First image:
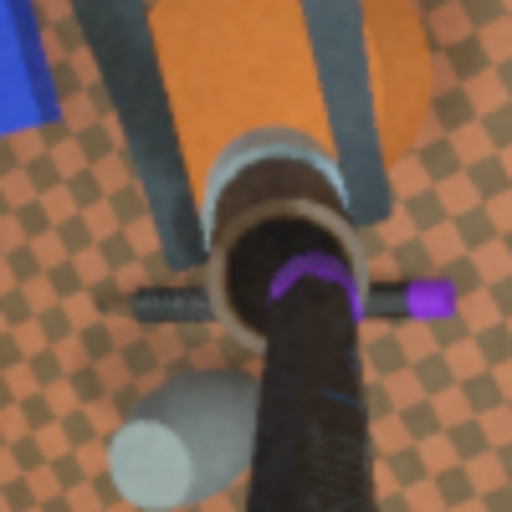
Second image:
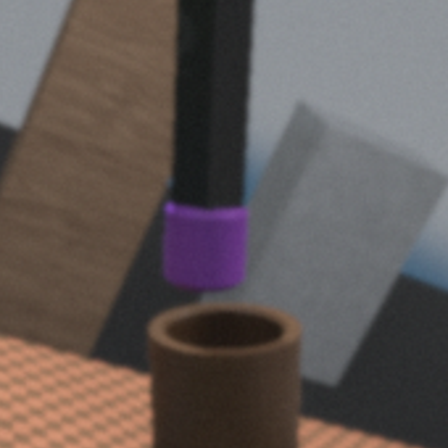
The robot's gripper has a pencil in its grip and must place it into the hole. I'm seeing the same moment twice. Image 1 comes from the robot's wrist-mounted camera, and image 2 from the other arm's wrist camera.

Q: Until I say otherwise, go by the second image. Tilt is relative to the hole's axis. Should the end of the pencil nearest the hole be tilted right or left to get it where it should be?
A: right
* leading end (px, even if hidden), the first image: x=314, y=295
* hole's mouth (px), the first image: x=287, y=278
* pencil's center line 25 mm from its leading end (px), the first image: x=314, y=347
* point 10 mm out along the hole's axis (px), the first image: x=290, y=295
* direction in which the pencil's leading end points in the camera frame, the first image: [-0.03, -0.15, 0.99]
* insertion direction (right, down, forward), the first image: [-0.07, -0.13, 0.99]
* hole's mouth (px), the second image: x=225, y=326
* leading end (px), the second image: x=204, y=283
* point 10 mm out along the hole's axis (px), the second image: x=225, y=250
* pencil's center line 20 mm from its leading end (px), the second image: x=211, y=123
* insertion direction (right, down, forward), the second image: [-0.01, 0.96, 0.29]
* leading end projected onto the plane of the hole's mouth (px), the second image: x=204, y=322
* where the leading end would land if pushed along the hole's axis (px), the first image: x=313, y=286
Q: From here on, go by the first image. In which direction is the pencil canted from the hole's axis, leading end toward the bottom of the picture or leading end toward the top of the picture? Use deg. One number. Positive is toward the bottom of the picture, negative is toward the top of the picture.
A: -1
